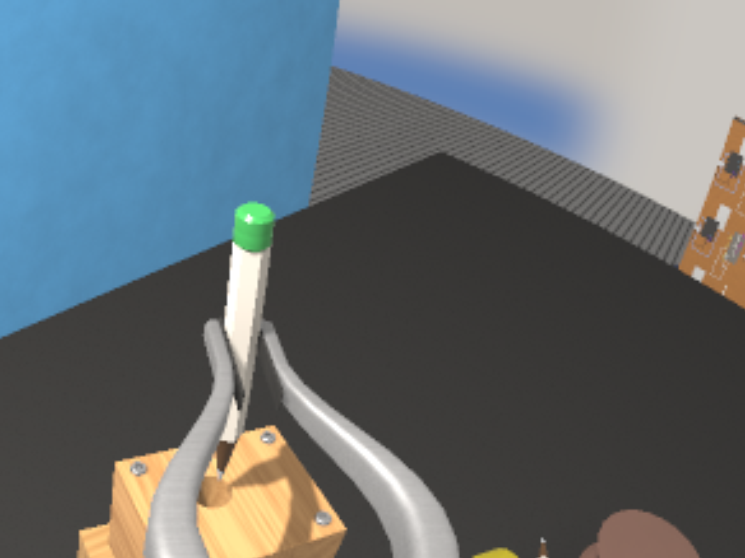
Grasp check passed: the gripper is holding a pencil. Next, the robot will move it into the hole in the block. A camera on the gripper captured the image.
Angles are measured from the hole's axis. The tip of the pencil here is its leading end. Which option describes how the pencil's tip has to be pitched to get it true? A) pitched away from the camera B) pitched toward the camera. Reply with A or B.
B
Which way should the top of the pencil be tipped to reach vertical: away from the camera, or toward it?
away
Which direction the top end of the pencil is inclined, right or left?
It is inclined to the left.
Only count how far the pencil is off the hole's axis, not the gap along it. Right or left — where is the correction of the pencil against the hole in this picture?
Left
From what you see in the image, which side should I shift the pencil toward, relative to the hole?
The left
